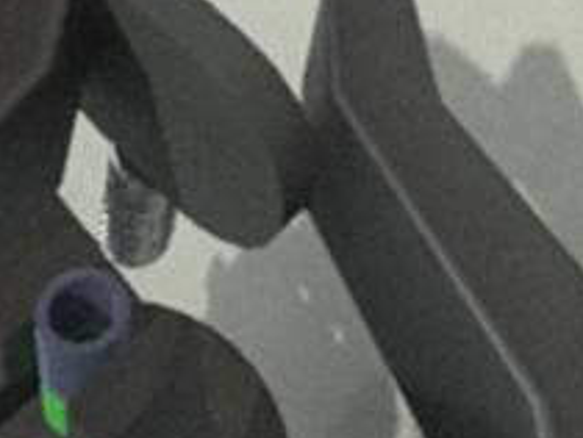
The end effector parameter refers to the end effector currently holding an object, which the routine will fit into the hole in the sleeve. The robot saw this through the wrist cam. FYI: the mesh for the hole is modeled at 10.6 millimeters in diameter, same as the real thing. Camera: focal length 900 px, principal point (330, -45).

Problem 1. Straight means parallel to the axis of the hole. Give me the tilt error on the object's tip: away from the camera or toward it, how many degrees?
Away from the camera, 8.6°

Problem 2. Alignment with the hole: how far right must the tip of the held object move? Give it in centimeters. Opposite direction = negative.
-0.74

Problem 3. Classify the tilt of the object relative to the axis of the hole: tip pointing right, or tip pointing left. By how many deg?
Left, 3.5°
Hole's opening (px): (83, 309)
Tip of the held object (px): (135, 235)
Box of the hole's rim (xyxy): [46, 277, 118, 343]
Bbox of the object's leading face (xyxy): [99, 203, 170, 269]
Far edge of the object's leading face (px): (135, 203)
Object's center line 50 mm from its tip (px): (178, 16)
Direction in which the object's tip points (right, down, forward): [-0.24, 0.66, 0.71]
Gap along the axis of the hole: 2.04 cm
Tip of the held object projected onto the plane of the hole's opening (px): (133, 311)
